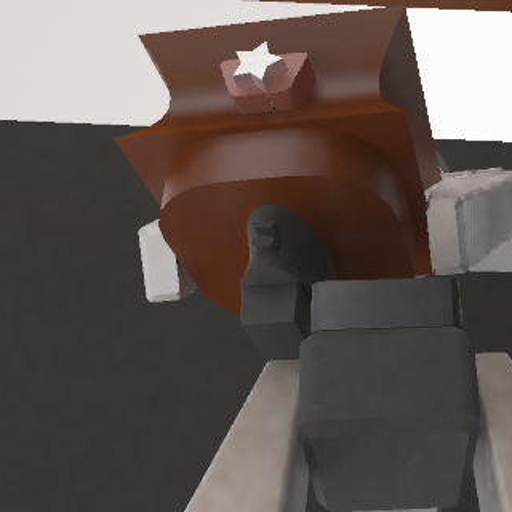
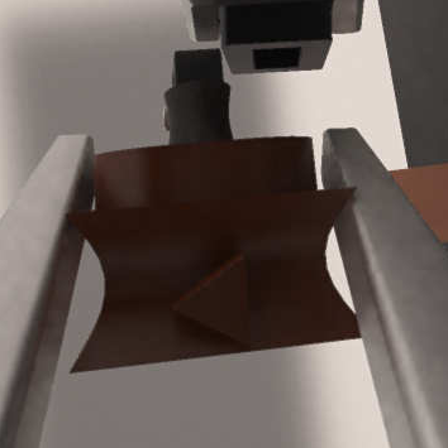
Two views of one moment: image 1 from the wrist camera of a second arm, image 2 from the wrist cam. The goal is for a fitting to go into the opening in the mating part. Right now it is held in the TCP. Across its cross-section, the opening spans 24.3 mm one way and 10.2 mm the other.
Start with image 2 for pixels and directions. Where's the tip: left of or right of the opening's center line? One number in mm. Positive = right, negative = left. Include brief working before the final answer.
Tip at (194, 60), opening at (276, 59)
Gap along the axis ≈ 0.6 mm
Pushed straight in, it lands at (194, 57)
Its miss has a component of 82.2 px left
Scale that way ≈ 4.62 px/mm
Offset = 82.2 / 4.62 = 17.8 mm
=> -17.8
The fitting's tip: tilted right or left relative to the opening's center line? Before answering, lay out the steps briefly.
Tip at (194, 60)
50 mm back along its center line: (213, 310)
If it were straight, that would be at (202, 310)
The difference has a component of 10.8 px right
At about 5.11 px/mm, that's 10.8 / 5.11 = 2.1 mm
Its tail end leans asin(2.1 / 50) = 2° that way, so its tip points left
=> left
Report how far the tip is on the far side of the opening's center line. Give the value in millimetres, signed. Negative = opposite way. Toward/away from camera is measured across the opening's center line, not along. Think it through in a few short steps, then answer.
Image 2: tip at (194, 60), opening at (276, 59)
Image 1: tip at (286, 352), opening at (387, 334)
Let g be the gap along the axis, d the offset away from image 2's camera, and s the offset to the right in image 2
s ≈ -17.8 mm
In image 2 it looks -0.7 mm out along the axis: 0.98 g + 0.18 d + 0.01 s = -0.7
In image 1 it looks -2.6 mm out along the axis: 0.89 g + 0.45 d + 0.02 s = -2.6
Solving: g = 0.6 mm, d = -6.2 mm
=> -6.2
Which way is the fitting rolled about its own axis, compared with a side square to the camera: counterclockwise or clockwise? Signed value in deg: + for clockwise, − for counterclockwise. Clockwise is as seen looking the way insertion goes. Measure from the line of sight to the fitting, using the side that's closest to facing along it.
4
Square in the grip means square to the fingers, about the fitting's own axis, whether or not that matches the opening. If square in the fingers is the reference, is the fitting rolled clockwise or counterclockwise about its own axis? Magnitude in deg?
clockwise, 4°
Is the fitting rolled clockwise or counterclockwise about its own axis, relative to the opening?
clockwise
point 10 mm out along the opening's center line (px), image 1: (385, 281)
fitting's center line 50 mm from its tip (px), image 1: (304, 127)
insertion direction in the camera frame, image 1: [0.05, 0.85, -0.53]
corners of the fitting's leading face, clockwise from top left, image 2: (174, 50), (219, 48), (211, 68), (172, 70)
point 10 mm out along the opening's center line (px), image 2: (279, 104)
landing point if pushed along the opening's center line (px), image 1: (286, 355)
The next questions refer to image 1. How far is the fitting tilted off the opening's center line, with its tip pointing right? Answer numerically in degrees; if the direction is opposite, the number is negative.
-2
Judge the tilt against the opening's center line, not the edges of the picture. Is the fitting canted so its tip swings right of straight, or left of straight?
Left
